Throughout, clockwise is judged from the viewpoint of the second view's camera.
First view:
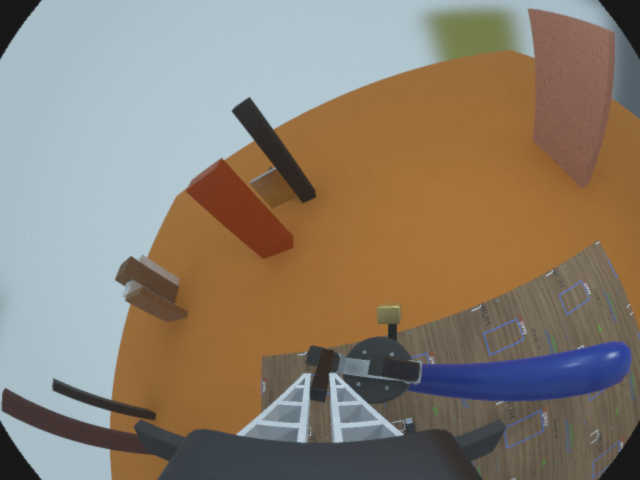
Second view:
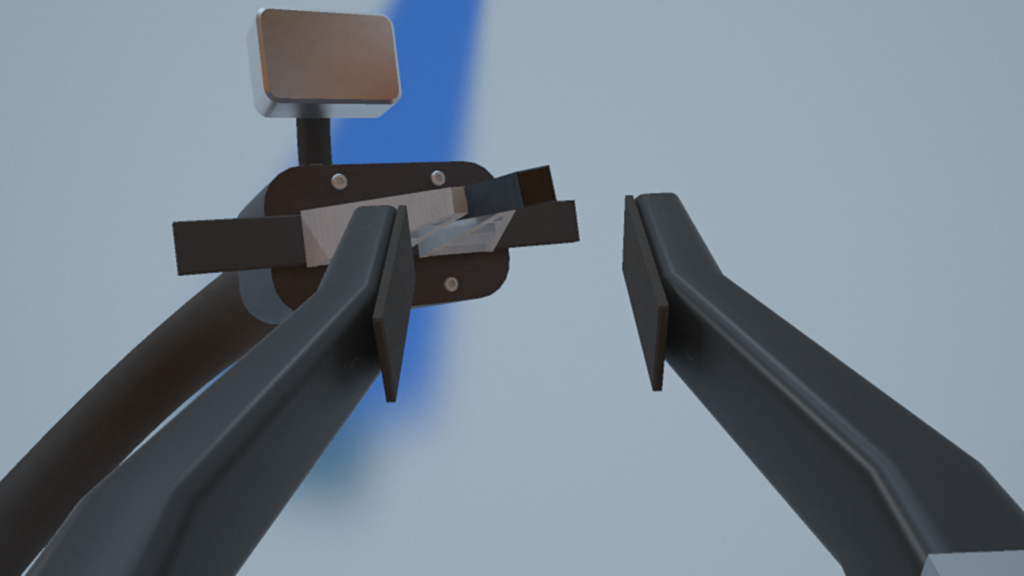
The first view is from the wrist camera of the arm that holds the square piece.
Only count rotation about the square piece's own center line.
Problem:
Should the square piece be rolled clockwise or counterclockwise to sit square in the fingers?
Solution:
Clockwise
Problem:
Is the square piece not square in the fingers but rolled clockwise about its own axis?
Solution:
No
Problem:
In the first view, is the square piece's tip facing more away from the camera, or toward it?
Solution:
Away
